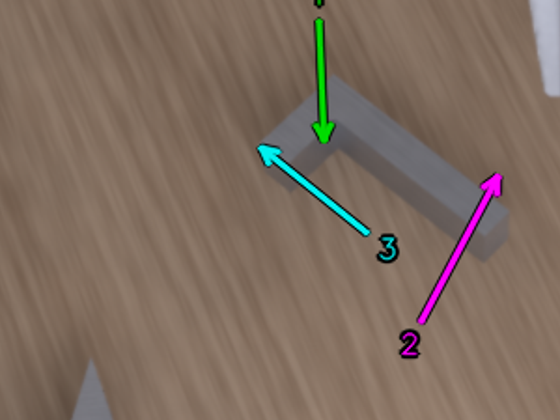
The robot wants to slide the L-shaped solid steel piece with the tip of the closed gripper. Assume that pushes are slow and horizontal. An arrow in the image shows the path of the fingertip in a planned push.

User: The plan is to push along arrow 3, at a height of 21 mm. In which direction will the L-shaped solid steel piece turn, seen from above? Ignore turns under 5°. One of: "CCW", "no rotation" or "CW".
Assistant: CW

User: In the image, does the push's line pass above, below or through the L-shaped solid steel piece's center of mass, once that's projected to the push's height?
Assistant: Below it

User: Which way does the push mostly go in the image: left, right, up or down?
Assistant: left

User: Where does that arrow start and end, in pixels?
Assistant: From [366, 232] to [261, 148]
